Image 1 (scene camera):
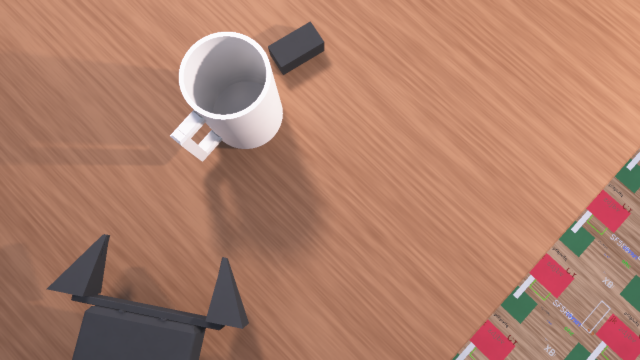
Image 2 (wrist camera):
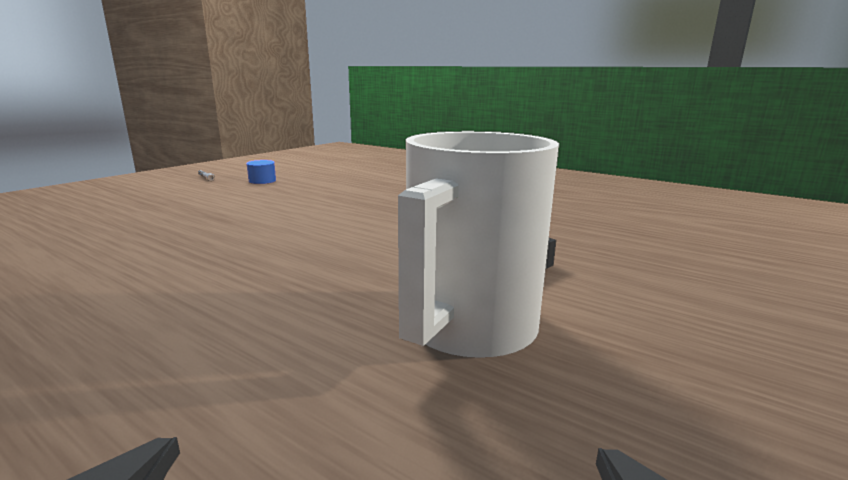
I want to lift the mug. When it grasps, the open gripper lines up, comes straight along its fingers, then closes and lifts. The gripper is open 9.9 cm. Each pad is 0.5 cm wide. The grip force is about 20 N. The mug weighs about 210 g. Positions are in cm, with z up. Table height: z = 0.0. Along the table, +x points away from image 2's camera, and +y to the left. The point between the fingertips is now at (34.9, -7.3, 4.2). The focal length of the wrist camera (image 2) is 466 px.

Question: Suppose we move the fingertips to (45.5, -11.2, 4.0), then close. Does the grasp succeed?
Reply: Yes.
